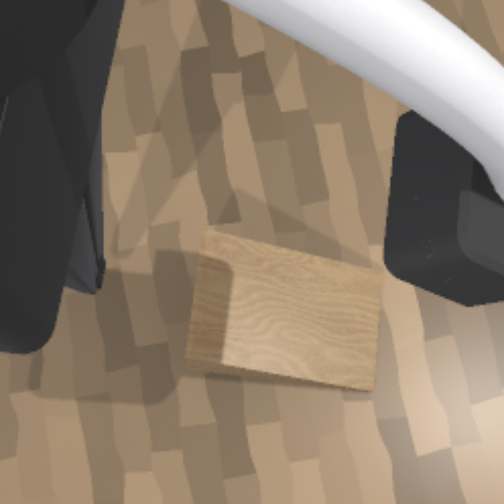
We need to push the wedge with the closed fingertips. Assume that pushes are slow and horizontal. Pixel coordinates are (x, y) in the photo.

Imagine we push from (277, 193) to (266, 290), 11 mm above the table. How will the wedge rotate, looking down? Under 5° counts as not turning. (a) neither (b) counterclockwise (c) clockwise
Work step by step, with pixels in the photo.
In the photo, it goes mostly down.
The center of mass is at (262, 312).
The push's line passes through the center of mass.
Pushing down, through the center of mass, slides it with almost no turn.
Answer: a
